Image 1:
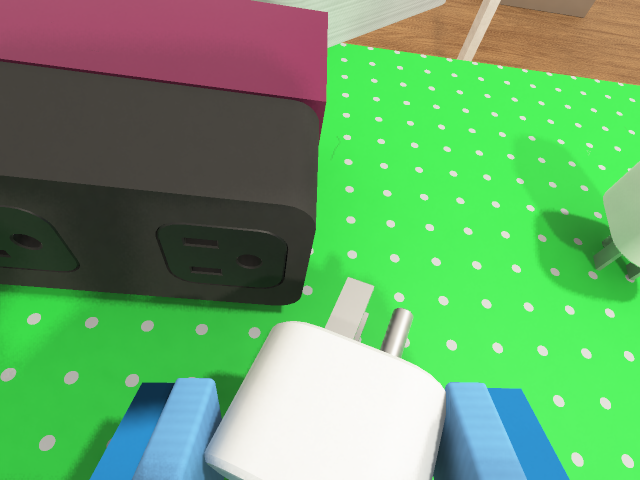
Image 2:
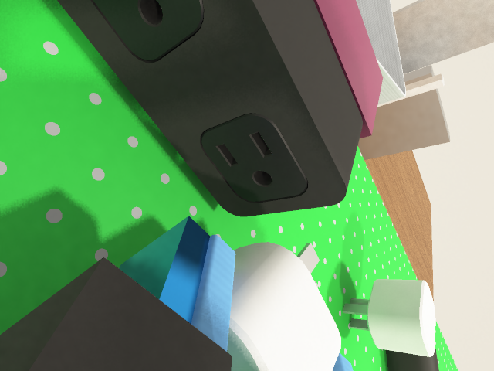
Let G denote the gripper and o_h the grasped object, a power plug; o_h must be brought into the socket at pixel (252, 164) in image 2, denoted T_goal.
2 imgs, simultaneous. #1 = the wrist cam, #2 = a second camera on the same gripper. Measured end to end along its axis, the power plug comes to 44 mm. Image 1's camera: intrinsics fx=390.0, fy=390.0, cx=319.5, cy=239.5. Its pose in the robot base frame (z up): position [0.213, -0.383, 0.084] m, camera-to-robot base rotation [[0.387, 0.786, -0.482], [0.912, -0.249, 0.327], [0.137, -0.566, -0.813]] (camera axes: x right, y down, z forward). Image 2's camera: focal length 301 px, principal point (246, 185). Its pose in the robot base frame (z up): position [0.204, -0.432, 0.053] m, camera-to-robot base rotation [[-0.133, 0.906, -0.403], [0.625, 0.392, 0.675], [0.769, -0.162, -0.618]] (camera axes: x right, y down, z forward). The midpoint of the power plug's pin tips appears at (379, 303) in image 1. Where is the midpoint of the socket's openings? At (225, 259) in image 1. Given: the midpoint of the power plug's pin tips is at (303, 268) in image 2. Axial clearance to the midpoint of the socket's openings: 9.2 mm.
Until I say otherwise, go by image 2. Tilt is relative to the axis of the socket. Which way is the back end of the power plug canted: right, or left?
It's canted left.

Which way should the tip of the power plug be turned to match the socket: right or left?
Left
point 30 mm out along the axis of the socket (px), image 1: (200, 387)
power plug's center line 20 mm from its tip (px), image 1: (350, 382)

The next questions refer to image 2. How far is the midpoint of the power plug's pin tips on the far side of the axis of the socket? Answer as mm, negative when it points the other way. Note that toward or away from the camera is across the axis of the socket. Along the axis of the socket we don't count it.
+26.4
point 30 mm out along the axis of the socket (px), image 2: (204, 245)
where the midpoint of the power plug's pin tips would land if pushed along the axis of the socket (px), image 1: (377, 270)
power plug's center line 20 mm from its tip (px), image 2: (275, 308)

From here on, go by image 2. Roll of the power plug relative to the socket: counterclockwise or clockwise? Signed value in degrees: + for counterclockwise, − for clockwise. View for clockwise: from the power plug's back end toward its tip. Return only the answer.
+9

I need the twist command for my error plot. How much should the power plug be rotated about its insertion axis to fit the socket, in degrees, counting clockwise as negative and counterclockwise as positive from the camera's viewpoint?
-9°

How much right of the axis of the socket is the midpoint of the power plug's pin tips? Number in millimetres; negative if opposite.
+26.8

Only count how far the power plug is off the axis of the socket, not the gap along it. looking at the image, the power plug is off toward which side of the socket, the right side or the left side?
the right side
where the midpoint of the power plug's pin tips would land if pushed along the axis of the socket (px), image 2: (310, 245)

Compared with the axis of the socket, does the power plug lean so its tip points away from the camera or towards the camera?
away

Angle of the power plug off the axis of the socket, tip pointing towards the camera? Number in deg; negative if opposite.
-17

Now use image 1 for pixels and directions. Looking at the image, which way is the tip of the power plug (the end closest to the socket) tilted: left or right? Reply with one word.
right

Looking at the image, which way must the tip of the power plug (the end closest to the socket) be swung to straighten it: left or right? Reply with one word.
left
